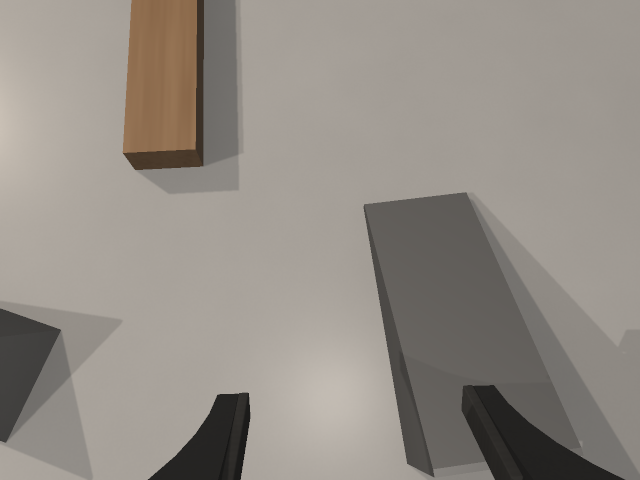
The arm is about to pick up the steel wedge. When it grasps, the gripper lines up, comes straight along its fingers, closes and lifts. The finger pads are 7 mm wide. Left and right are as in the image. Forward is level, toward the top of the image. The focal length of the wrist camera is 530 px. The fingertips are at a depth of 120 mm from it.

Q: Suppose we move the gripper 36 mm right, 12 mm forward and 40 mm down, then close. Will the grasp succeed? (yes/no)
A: yes

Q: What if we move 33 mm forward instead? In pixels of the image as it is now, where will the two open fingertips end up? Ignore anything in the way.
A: [255, 264] and [450, 259]

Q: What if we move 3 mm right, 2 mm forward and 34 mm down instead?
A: [274, 397] and [439, 392]

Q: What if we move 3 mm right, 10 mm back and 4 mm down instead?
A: [264, 448] and [475, 441]

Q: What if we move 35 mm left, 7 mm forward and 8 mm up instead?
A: [82, 367] and [306, 359]

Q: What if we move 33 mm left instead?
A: [101, 404] and [315, 397]

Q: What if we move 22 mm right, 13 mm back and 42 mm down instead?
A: [340, 454] and [502, 449]
